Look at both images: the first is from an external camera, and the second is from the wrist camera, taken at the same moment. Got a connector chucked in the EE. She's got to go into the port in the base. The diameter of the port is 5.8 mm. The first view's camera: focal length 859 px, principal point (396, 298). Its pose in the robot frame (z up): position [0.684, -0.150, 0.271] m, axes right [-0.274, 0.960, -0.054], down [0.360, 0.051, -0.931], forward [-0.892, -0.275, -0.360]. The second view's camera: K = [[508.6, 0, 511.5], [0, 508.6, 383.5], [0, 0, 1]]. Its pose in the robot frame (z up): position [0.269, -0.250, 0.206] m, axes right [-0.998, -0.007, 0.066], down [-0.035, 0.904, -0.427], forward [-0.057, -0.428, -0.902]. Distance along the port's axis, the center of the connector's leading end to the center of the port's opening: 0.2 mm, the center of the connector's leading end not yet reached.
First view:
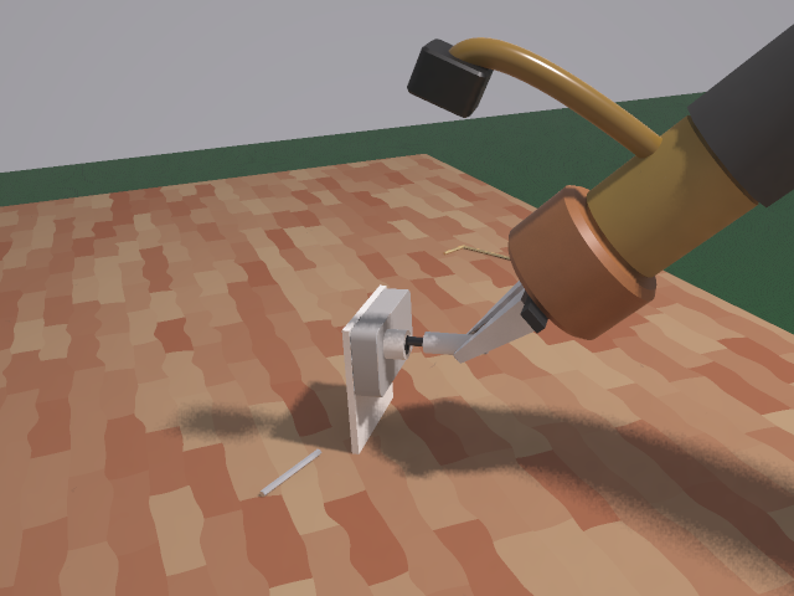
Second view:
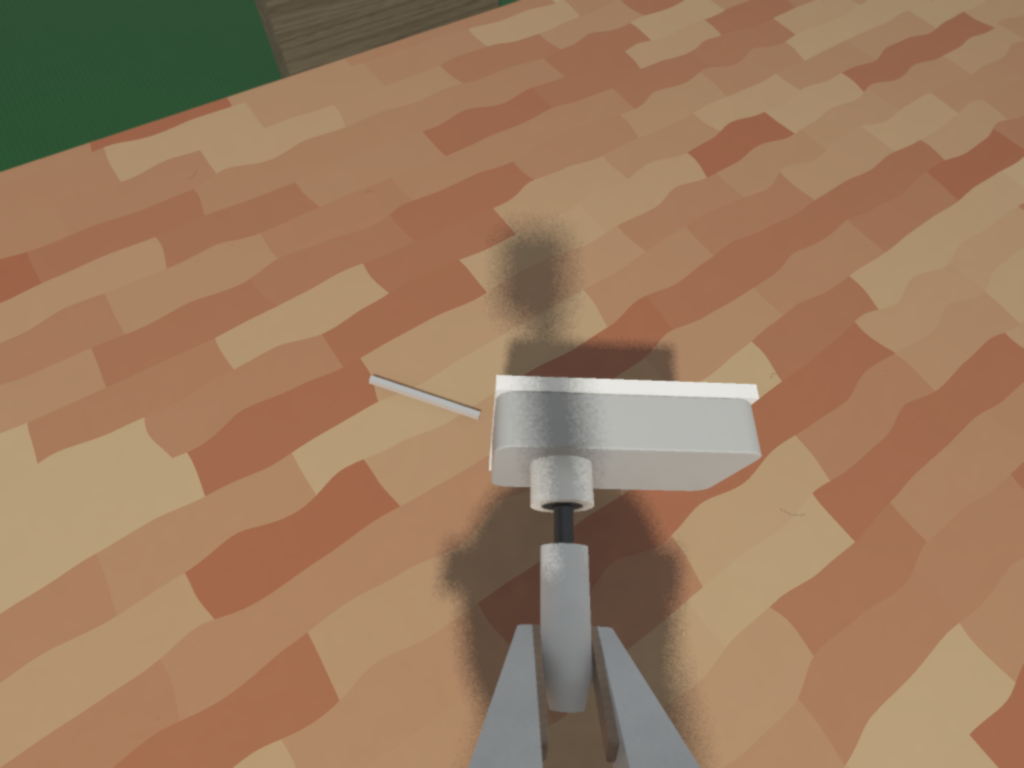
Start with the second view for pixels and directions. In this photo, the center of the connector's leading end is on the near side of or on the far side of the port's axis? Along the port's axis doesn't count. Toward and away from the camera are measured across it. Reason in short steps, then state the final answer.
The second view: tip at (563, 504), port at (562, 506)
The first view: tip at (407, 340), port at (407, 345)
Let g be the gap along the axis, d the offset away from the second view's camera, and s the offset to the right in the second view
s ≈ 0.4 mm
In the second view it looks -0.4 mm out along the axis: 0.98 g + 0.2 d = -0.4
In the first view it looks -2.4 mm across the axis (down is positive): 0.82 d - 0.57 s = -2.4
Solving: g = 0.1 mm, d = -2.6 mm
Answer: Near side
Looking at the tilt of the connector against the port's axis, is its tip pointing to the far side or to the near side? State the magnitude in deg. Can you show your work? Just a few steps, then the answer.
If it were straight, the connector would be seen about 78° from end-on
It's seen about 78° from end-on
Its back end leans 78 - 78 = 0°
Answer: 0 degrees
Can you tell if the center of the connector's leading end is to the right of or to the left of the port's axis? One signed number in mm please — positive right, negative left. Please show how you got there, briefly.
Tip at (563, 504), port at (562, 506)
Gap along the axis ≈ 0.2 mm
Pushed straight in, it lands at (563, 504)
Its miss has a component of 1.4 px right
Scale that way ≈ 3.64 px/mm
Offset = 1.4 / 3.64 = 0.4 mm
Answer: 0.4
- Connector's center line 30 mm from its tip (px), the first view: (457, 344)
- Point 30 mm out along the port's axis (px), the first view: (457, 348)
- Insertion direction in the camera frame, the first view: [-0.96, -0.05, 0.27]
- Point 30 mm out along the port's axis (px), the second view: (566, 625)
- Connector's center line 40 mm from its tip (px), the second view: (566, 672)
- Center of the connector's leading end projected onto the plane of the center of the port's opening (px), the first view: (407, 340)
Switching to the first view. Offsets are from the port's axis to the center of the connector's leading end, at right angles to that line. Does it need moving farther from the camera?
Yes.
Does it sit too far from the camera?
No.
